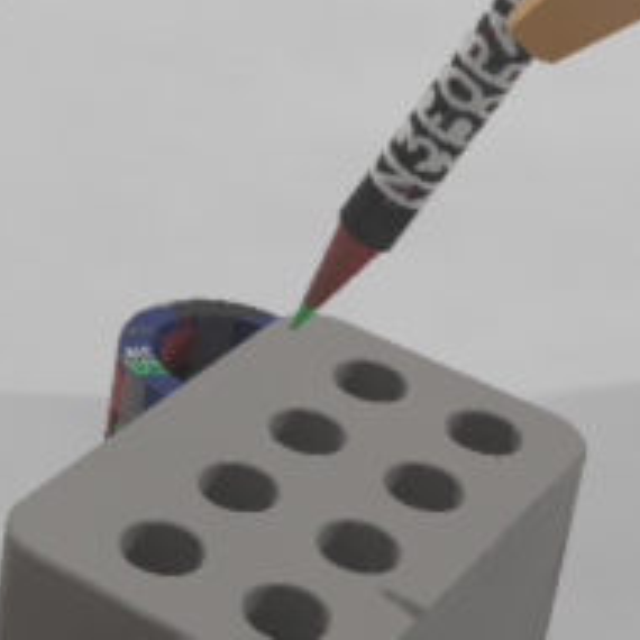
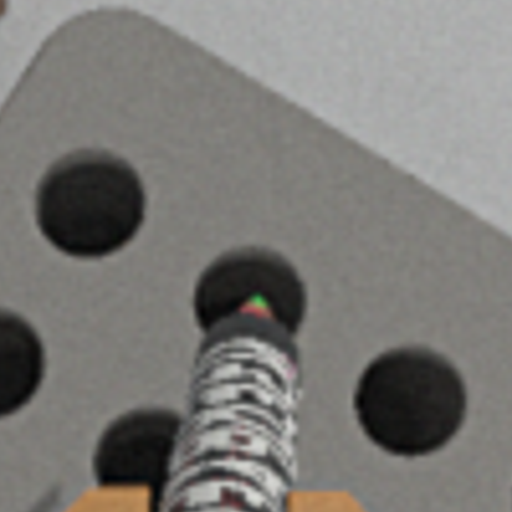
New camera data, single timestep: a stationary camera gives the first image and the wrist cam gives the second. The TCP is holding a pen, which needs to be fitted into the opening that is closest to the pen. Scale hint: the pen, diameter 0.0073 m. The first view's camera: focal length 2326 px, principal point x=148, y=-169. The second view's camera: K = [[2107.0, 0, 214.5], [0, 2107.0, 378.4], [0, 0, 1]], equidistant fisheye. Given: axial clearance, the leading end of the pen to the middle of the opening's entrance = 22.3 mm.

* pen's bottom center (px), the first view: x=292, y=328
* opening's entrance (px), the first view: x=238, y=486
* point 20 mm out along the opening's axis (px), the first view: x=263, y=339
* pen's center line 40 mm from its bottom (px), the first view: x=483, y=70
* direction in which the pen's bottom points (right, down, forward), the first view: [-0.50, 0.78, 0.37]
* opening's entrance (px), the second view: x=248, y=301
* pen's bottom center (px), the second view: x=257, y=303
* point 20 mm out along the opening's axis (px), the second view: x=261, y=267
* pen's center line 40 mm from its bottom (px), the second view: x=230, y=482
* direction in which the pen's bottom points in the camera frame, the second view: [0.06, -0.30, 0.95]
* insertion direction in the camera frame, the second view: [-0.03, 0.10, 0.99]
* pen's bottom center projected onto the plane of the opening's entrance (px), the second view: x=243, y=336
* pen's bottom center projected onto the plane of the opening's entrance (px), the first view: x=264, y=492

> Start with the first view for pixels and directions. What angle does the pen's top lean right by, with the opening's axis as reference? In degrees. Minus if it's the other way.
23

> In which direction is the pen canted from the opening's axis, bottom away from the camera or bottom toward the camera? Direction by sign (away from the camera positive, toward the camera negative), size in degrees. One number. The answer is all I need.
3

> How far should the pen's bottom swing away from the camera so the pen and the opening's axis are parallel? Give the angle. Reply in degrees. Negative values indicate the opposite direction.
-3
